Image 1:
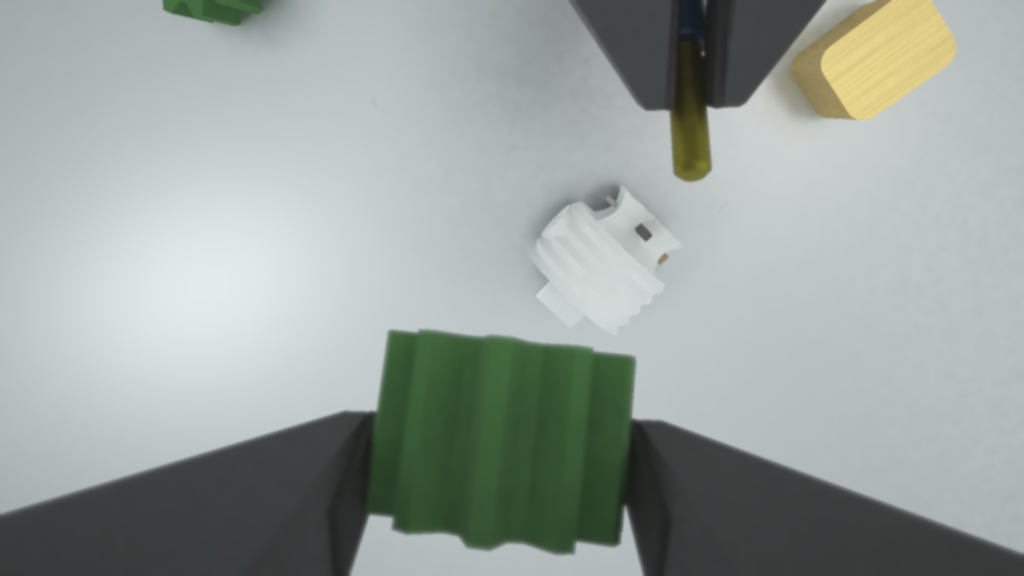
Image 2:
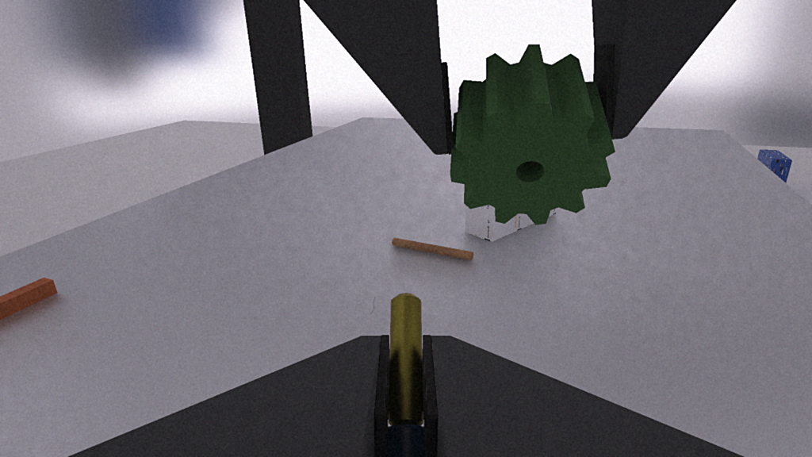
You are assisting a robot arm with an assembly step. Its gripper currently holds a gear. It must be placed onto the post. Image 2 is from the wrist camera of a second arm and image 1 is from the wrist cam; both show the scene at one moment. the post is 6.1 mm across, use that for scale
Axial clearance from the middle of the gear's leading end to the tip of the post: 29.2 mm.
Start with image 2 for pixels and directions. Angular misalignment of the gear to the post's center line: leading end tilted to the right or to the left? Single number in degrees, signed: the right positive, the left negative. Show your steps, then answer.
Leading end at [530, 171]
20 mm back along its center line: [524, 119]
If it were straight, that would be at [518, 109]
The difference has a component of 6.3 px to the right
At about 4.08 px/mm, that's 6.3 / 4.08 = 1.5 mm
Its rear end leans asin(1.5 / 20) = 4° that way, so its leading end points to the left
=> -4
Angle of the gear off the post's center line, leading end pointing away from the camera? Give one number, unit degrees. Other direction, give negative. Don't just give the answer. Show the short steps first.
Leading end at [530, 171]
20 mm back along its center line: [524, 119]
If it were straight, that would be at [518, 109]
The difference has a component of 9.3 px further from the camera
At about 2.92 px/mm, that's 9.3 / 2.92 = 3.2 mm
Its rear end leans asin(3.2 / 20) = 9° that way, so its leading end points nearer to the camera
=> -9
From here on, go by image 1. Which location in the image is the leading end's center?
[512, 346]
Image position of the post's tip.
[692, 175]
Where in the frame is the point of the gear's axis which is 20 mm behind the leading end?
[497, 487]
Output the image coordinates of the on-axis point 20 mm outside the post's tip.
[701, 293]
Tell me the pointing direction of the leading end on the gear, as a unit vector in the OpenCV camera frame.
[0.11, -0.98, 0.16]
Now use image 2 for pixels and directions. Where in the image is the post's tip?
[405, 297]
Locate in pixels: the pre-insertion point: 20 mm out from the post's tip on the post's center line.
[405, 215]
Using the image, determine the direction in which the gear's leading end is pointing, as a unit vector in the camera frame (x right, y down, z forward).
[-0.10, 0.74, -0.66]
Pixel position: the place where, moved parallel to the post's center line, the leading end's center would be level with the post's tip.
[551, 288]
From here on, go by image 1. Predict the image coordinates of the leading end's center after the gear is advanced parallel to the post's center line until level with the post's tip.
[517, 168]
